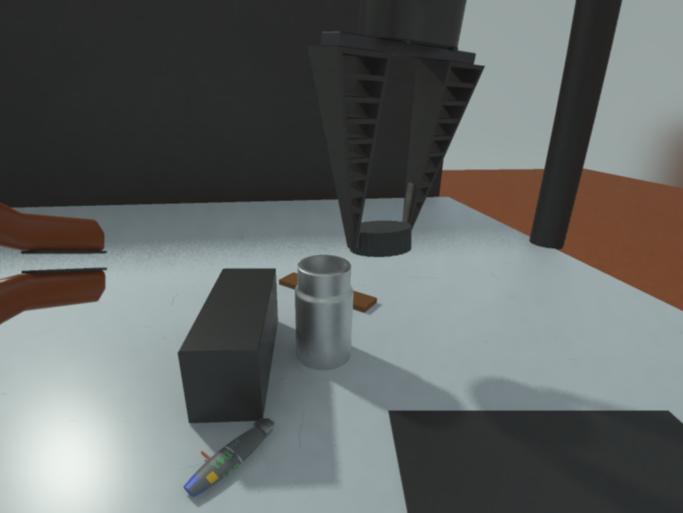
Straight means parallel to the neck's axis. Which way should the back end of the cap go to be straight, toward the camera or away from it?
Toward the camera, by 5°.
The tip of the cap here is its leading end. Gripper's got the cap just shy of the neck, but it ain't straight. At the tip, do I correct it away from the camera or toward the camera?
Away
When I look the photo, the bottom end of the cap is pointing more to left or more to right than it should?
right
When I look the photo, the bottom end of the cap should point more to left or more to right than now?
left
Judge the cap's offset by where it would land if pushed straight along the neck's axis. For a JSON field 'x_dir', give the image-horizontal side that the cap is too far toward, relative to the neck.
right
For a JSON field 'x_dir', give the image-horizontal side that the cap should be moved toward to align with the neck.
left
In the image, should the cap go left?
Yes
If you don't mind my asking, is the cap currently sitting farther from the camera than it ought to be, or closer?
farther
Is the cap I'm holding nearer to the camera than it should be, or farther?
It's farther than it should be.
